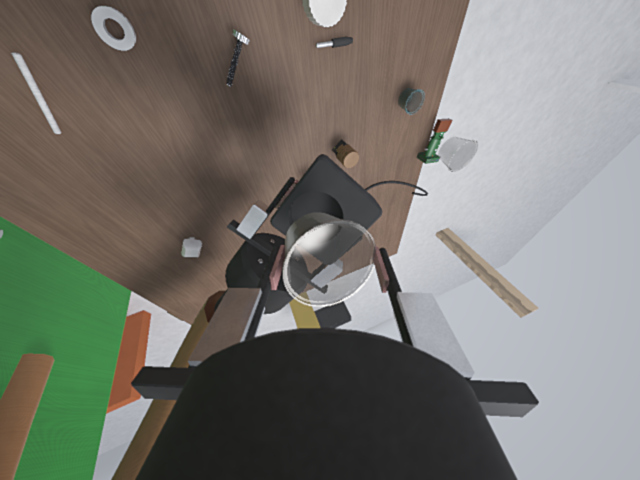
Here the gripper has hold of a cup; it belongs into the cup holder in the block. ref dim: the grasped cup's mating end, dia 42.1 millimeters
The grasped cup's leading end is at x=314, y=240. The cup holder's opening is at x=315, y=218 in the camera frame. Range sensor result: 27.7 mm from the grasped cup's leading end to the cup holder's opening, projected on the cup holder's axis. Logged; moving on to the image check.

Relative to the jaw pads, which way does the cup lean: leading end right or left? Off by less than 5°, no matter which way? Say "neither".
Left
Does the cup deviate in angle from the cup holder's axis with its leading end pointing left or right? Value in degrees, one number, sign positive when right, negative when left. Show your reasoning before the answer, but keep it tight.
Leading end at x=314, y=240
30 mm back along its center line: x=329, y=262
If it were straight, that would be at x=310, y=263
The difference has a component of 18.6 px right
At about 1.7 px/mm, that's 18.6 / 1.7 = 10.9 mm
Its tail end leans asin(10.9 / 30) = 21° that way, so its leading end points left
Answer: -21
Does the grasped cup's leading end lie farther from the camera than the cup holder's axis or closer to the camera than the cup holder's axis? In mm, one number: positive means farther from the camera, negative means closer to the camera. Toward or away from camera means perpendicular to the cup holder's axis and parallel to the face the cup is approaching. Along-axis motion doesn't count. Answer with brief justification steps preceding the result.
Leading end at x=314, y=240, cup holder at x=315, y=218
Gap along the axis ≈ 27.7 mm
Pushed straight in, it lands at x=316, y=225
Its miss has a component of 6.7 px farther from the camera
Scale that way ≈ 1.14 px/mm
Offset = 6.7 / 1.14 = 5.9 mm
Answer: 5.9
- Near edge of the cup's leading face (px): x=318, y=212
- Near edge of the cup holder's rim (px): x=320, y=191
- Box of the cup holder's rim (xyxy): [288, 191, 343, 243]
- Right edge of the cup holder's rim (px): x=343, y=223
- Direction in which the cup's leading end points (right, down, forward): [-0.32, -0.44, 0.84]
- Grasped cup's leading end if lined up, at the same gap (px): x=313, y=232
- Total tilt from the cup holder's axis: 22°
